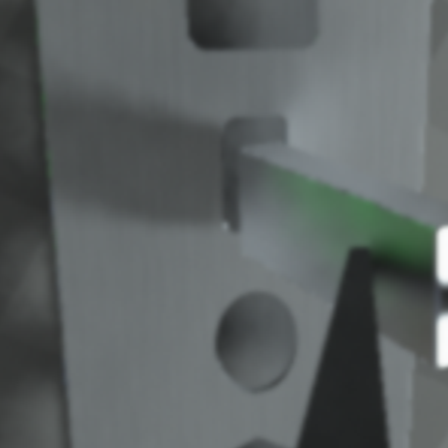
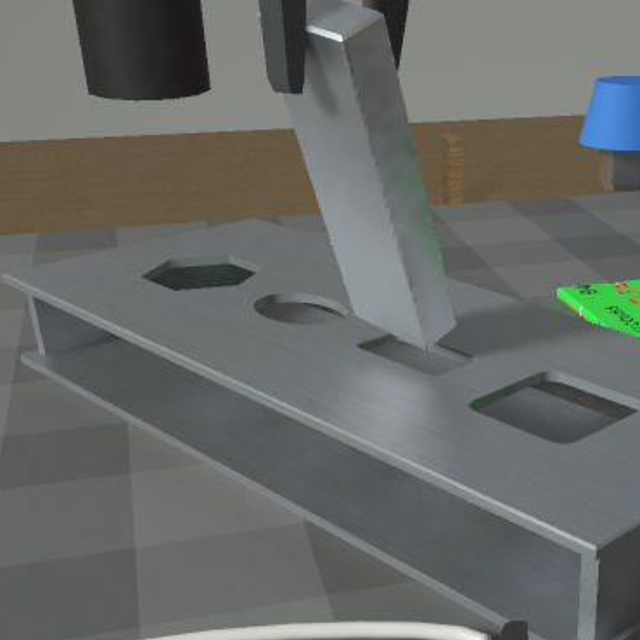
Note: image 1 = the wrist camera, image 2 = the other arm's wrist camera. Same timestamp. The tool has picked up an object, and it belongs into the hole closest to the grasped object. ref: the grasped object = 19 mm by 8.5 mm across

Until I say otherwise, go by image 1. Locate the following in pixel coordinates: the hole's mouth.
[255, 175]
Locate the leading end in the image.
[260, 196]
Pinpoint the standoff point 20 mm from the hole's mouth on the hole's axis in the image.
[268, 217]
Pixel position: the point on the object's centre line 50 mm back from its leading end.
[430, 277]
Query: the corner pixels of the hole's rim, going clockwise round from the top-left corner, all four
[222, 118], [286, 116], [286, 229], [224, 232]
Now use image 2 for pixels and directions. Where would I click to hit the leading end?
[405, 321]
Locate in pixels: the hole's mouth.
[415, 351]
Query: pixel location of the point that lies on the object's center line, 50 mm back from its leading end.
[331, 57]
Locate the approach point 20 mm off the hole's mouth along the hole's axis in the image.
[411, 243]
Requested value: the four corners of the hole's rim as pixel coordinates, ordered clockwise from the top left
[353, 344], [398, 329], [479, 359], [434, 376]
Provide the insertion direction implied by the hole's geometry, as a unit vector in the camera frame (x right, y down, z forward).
[-0.01, 0.86, 0.50]
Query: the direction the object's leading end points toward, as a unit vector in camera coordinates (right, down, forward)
[0.14, 0.64, 0.76]
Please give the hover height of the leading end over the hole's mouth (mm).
5 mm
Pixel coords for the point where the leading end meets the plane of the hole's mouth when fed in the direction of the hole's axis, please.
[406, 349]
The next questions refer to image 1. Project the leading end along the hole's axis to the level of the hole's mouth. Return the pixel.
[256, 186]
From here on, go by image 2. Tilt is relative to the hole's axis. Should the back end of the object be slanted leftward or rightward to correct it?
It should be slanted rightward.
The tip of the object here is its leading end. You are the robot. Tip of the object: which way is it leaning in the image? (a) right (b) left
a
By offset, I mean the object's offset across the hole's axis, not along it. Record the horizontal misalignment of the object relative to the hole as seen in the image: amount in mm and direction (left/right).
2 mm left
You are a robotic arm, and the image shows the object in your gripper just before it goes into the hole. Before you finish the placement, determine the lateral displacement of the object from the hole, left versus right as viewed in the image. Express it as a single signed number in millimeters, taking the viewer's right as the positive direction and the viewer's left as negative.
-2 mm
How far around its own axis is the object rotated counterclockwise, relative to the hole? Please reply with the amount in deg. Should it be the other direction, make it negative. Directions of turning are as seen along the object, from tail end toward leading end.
0
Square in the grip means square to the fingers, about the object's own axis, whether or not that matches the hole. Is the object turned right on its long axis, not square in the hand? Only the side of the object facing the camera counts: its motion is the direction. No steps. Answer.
Yes
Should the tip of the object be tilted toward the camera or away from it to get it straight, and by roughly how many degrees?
Toward the camera, 19°
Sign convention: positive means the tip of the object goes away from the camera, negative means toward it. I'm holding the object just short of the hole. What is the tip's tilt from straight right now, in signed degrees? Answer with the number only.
19
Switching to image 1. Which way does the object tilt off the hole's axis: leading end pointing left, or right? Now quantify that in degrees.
Left, 22°
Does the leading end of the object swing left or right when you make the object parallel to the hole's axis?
Right
